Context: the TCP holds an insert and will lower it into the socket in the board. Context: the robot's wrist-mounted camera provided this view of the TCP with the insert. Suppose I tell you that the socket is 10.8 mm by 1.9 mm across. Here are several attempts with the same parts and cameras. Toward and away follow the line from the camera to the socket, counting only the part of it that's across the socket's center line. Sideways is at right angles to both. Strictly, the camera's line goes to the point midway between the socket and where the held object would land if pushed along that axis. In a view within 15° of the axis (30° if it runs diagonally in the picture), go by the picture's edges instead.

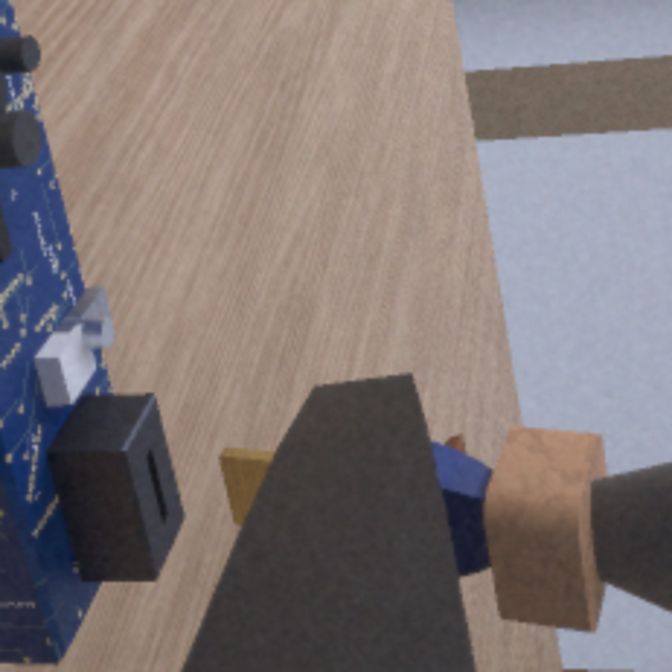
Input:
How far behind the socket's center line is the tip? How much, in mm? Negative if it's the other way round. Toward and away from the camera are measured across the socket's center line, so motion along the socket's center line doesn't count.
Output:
0.1
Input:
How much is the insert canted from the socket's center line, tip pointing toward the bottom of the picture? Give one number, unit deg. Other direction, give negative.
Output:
-5.8
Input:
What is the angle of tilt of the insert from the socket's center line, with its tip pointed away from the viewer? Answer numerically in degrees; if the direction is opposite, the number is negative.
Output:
7.9
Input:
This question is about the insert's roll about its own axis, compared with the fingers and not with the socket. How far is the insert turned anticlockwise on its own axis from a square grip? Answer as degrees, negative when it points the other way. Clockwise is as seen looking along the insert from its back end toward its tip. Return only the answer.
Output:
0.0
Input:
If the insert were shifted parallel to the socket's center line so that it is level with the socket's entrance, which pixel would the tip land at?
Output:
(157, 485)
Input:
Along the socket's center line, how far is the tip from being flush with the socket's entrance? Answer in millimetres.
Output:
9.8 mm

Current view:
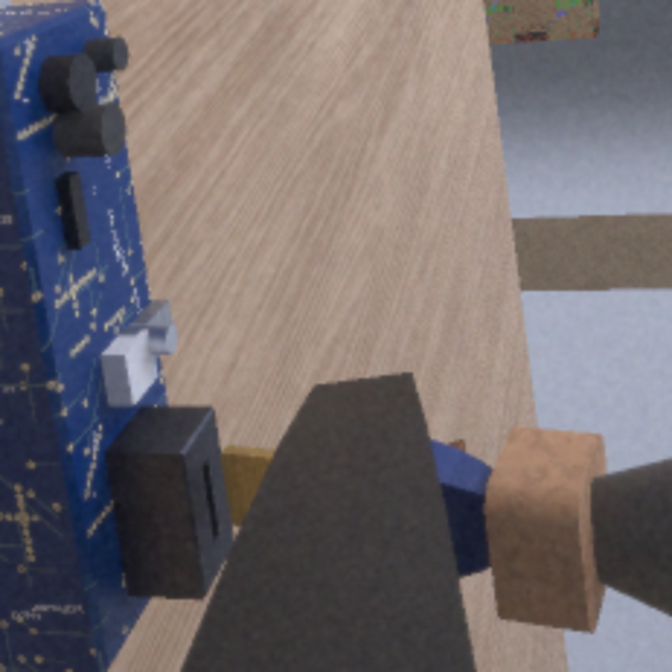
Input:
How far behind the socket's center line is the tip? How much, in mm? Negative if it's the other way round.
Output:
-1.3
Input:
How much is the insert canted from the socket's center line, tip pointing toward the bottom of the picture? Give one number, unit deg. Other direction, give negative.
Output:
-4.6
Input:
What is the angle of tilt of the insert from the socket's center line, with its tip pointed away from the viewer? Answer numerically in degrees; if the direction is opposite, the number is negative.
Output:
6.7
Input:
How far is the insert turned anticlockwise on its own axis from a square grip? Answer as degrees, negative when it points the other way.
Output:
-4.5
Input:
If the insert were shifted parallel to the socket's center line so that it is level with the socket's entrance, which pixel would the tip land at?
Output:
(208, 485)
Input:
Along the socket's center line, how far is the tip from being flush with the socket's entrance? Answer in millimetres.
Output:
2.9 mm
